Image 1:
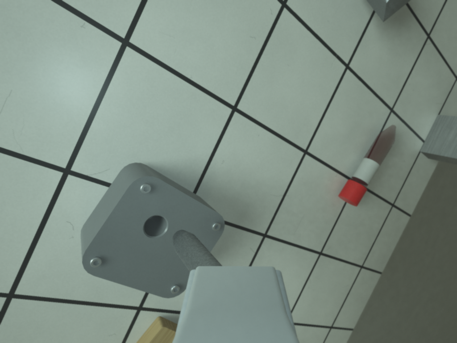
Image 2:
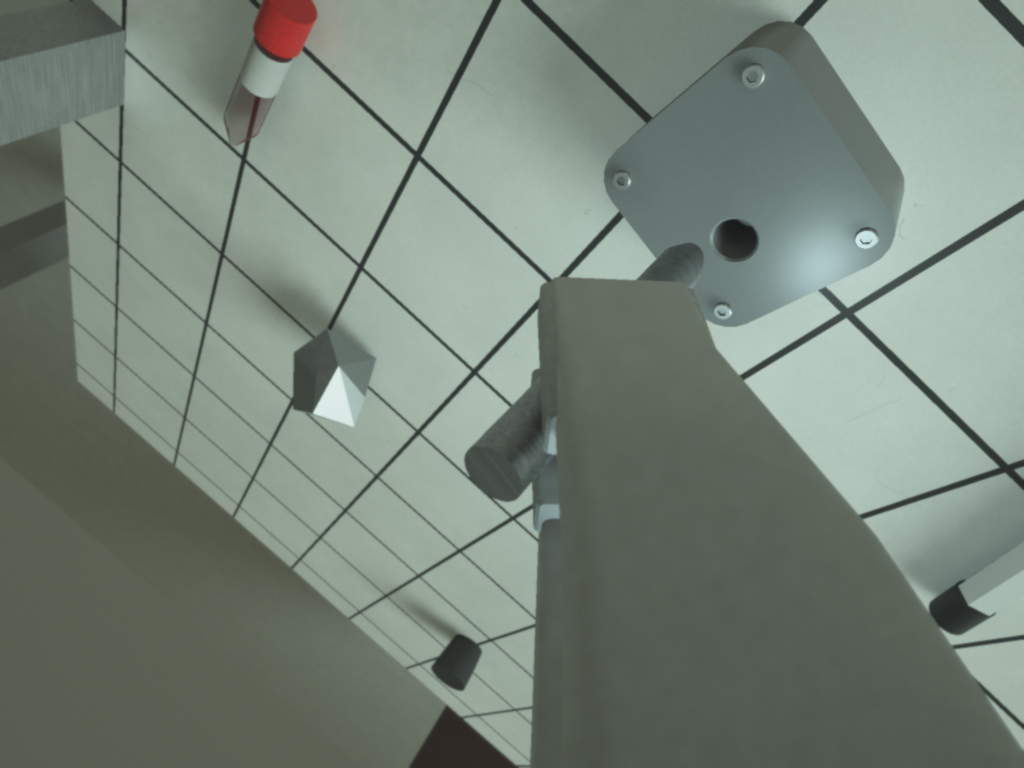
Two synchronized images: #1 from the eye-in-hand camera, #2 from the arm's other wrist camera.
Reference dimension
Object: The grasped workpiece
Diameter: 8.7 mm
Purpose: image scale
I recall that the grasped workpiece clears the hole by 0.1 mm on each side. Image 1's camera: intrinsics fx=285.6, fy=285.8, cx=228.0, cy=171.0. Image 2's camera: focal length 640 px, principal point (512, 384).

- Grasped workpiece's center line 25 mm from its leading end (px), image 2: (638, 312)
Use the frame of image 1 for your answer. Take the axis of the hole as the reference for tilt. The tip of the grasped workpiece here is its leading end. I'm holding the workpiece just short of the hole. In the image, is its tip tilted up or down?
Up
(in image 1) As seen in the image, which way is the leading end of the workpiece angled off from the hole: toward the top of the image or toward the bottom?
top
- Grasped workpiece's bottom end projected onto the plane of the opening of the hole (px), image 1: (170, 223)
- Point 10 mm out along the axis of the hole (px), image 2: (721, 262)
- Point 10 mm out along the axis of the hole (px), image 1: (162, 238)
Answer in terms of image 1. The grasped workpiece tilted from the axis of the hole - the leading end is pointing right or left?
Left
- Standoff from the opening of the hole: 11.9 mm
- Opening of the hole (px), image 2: (734, 240)
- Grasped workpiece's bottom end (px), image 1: (180, 237)
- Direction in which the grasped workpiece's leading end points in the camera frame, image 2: [0.53, -0.52, 0.67]
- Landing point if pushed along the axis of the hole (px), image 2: (706, 231)
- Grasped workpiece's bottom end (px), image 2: (689, 256)
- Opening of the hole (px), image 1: (155, 226)
